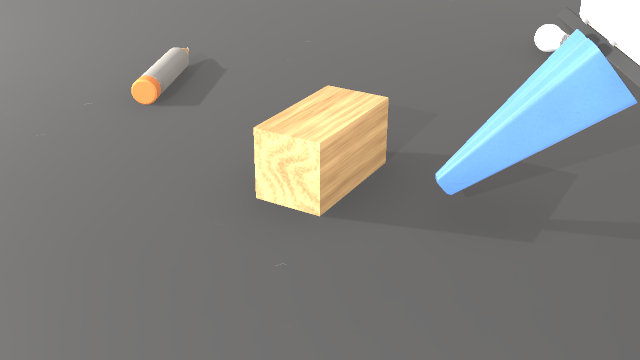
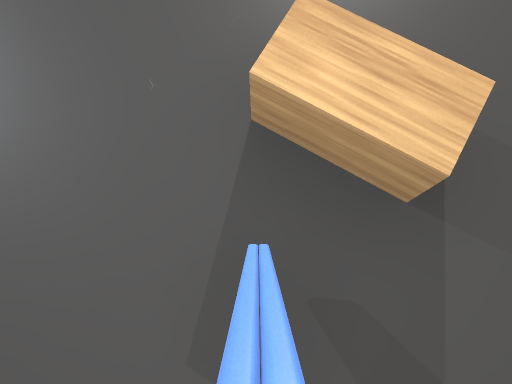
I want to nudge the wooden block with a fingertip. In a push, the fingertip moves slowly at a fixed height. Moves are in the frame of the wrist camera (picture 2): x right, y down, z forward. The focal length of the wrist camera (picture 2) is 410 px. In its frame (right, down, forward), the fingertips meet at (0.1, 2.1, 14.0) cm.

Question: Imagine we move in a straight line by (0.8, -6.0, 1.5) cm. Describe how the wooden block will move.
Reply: It slides, and turns clockwise by about 20° (seen from above).

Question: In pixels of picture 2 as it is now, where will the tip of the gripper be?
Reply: (278, 87)

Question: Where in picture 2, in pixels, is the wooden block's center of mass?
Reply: (358, 102)

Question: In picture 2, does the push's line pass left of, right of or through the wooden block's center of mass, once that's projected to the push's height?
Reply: Left of it

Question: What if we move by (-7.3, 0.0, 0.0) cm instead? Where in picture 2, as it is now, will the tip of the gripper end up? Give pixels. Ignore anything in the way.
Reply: (44, 253)
